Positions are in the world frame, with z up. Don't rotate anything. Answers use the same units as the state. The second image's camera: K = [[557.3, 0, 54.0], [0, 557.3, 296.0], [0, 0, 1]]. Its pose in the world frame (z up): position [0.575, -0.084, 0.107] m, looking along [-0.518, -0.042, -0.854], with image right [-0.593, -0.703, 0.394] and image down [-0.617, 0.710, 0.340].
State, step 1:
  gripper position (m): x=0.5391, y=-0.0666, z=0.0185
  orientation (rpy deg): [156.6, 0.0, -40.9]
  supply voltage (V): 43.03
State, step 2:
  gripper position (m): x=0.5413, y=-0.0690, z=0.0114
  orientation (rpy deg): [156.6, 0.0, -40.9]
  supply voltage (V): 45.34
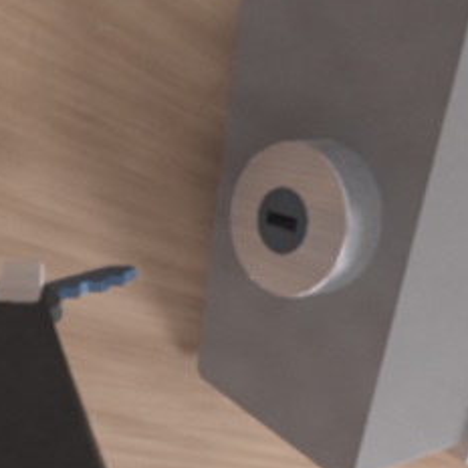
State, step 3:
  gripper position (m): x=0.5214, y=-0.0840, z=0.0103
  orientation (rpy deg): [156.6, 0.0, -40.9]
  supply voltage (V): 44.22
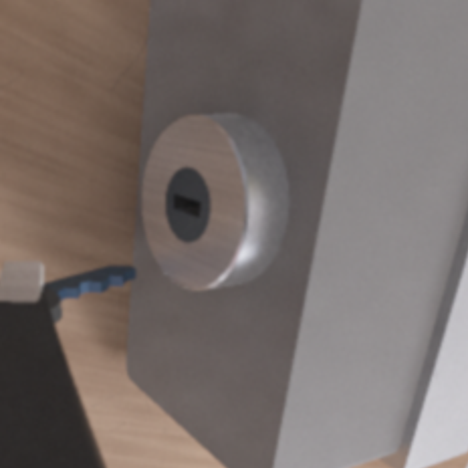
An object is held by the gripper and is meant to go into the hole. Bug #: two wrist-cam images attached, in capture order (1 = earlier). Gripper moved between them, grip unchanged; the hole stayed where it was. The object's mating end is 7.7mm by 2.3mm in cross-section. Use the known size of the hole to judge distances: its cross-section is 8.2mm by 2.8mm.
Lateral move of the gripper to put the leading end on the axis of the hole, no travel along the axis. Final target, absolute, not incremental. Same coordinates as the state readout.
x=0.5340, y=-0.0949, z=0.0237
